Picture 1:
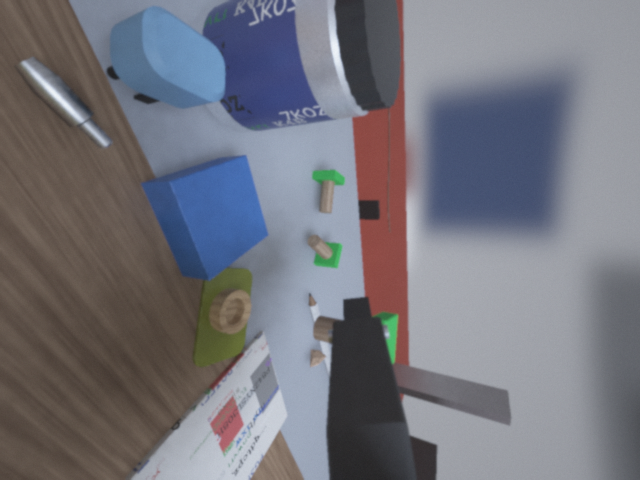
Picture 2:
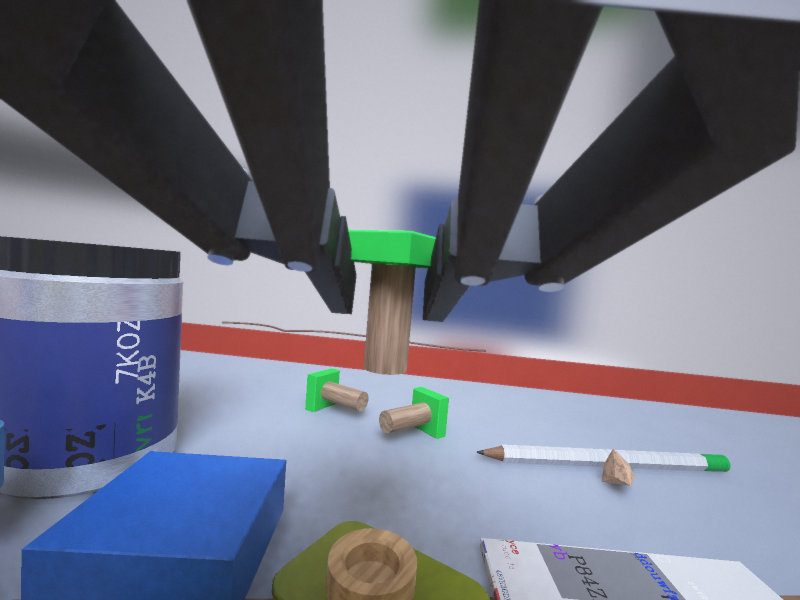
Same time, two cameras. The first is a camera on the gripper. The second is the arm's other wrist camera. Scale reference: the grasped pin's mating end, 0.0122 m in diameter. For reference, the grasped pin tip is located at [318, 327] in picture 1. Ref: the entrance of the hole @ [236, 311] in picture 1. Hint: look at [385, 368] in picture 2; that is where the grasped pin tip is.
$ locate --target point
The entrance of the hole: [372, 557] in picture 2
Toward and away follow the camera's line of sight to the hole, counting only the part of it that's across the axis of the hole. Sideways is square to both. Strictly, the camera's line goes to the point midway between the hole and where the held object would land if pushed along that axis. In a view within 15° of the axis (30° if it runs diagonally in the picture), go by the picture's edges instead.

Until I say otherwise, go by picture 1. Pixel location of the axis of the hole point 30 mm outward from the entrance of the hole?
[277, 320]
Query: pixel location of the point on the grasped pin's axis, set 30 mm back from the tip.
[375, 339]
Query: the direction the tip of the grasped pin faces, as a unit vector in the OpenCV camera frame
[-0.89, -0.05, 0.45]
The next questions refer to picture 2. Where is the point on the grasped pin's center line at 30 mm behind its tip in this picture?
[394, 262]
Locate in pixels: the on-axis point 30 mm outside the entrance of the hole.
[381, 458]
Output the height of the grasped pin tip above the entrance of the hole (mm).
55.8 mm
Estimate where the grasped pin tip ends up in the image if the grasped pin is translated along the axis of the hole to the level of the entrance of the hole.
[369, 555]
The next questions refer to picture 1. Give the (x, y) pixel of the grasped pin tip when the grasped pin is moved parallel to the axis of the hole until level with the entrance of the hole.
[237, 309]
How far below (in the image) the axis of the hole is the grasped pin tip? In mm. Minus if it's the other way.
-1.2
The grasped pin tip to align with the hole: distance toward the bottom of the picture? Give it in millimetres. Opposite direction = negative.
+1.2
